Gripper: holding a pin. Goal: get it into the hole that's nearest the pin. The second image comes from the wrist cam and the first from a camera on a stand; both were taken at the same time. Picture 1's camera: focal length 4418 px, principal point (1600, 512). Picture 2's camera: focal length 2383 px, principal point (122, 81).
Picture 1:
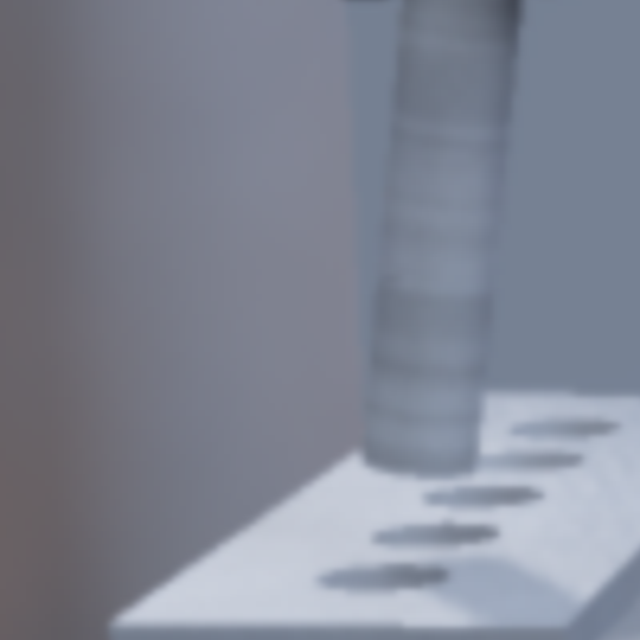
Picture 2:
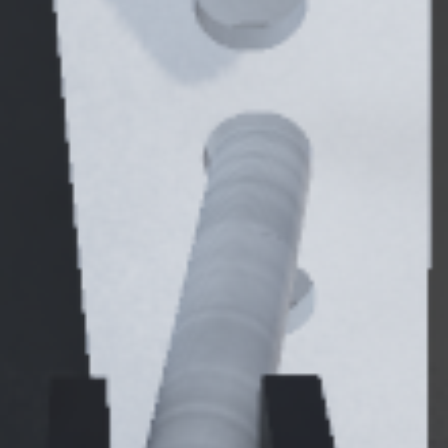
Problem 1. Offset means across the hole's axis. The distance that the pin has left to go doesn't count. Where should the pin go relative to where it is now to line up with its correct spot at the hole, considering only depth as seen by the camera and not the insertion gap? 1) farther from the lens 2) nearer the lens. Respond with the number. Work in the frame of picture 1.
1

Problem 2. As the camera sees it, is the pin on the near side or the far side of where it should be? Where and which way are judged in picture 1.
the near side

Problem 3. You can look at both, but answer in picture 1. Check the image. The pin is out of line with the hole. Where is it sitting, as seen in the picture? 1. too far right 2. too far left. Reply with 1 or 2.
2

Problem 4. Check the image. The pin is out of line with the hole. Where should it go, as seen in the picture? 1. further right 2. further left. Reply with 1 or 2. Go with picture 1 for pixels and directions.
1

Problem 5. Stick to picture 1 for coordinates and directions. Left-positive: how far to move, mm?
-1.0 mm

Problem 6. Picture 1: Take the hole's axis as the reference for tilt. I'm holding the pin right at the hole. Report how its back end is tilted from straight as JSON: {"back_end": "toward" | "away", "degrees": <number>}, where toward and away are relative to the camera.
{"back_end": "toward", "degrees": 3.0}

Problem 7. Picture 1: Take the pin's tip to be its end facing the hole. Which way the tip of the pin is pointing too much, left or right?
It points too much to the left.

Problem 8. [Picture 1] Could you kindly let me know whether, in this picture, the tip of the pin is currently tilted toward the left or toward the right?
The tip is tilted toward the left.
